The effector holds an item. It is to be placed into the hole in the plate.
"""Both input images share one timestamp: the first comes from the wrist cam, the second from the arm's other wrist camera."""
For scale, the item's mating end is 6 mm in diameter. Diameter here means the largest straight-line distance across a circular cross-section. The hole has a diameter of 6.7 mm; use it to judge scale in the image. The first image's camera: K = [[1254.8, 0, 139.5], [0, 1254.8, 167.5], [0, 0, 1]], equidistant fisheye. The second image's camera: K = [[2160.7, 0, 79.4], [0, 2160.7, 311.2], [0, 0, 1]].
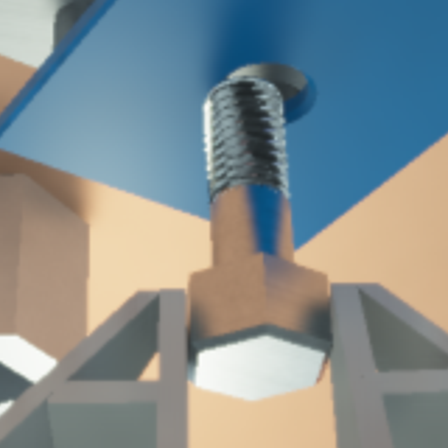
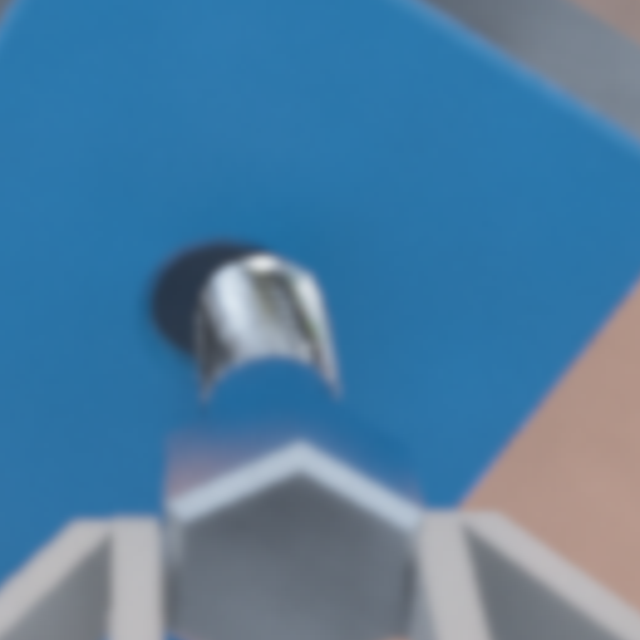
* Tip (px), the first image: (243, 99)
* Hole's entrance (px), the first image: (266, 96)
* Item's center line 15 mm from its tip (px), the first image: (253, 266)
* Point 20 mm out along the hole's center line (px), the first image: (282, 325)
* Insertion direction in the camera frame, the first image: [0.00, -0.81, 0.59]
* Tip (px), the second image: (259, 314)
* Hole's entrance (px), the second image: (221, 315)
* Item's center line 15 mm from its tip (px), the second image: (278, 472)
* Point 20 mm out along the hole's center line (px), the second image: (238, 536)
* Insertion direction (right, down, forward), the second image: [0.03, -0.42, 0.91]
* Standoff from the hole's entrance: 0.2 mm
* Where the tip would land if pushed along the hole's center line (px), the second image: (259, 313)
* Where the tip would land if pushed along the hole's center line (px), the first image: (242, 97)
